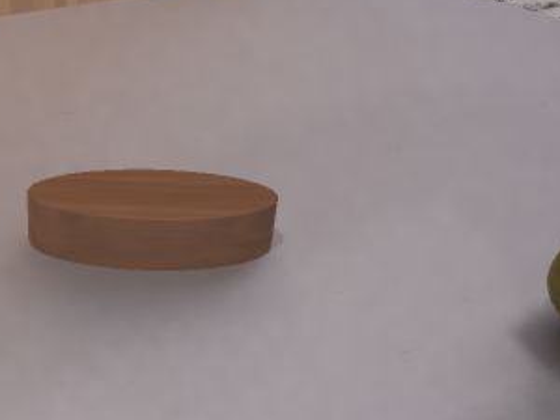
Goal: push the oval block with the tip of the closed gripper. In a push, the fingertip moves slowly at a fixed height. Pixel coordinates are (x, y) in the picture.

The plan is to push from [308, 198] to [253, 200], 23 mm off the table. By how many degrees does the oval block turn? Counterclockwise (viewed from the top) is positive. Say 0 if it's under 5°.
0
